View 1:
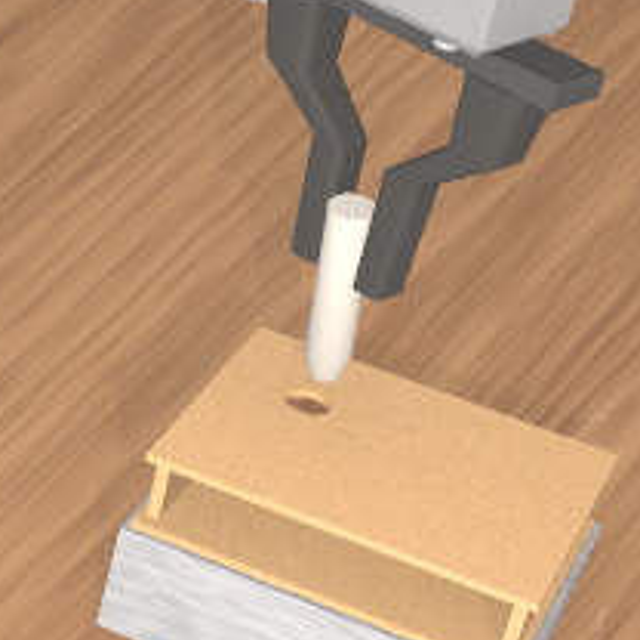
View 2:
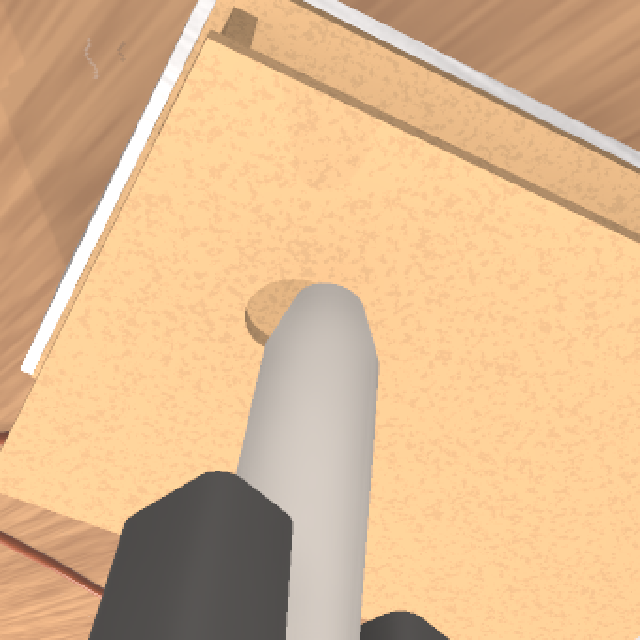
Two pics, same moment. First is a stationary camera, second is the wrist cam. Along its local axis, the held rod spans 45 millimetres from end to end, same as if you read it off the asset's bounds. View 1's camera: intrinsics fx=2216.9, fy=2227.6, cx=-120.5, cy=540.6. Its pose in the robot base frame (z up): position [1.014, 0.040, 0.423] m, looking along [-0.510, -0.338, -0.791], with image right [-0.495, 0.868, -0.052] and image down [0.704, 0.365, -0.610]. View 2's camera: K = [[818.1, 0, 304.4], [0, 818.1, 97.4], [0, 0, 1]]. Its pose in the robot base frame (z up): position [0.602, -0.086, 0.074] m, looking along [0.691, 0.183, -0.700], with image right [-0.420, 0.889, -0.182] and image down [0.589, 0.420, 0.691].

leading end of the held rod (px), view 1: (324, 373)
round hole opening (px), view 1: (307, 402)
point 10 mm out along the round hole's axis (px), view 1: (317, 365)
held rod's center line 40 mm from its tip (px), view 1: (349, 226)
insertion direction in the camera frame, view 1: [-0.11, 0.80, 0.58]
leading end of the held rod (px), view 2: (328, 309)
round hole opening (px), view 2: (295, 319)
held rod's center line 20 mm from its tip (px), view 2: (300, 496)
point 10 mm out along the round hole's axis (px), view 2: (290, 390)
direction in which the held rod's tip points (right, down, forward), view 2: [0.14, -0.53, 0.84]
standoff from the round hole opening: 4.9 mm
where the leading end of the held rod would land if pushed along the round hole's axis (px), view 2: (329, 277)
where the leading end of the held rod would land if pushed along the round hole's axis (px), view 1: (319, 390)
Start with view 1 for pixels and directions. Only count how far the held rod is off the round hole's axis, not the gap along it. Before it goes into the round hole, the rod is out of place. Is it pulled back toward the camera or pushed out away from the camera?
Pushed out
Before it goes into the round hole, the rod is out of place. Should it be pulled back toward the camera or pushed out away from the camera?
Pulled back
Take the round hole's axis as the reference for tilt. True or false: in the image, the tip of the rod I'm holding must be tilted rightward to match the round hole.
False
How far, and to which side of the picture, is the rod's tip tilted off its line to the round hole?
4° to the right
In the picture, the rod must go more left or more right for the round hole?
More left
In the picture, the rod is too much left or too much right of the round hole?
Too much right
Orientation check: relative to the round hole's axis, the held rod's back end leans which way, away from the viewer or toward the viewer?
toward
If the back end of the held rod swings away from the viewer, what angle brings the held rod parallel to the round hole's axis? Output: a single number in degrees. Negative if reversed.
6
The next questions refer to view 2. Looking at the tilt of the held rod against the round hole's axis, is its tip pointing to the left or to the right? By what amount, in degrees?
right, 6°
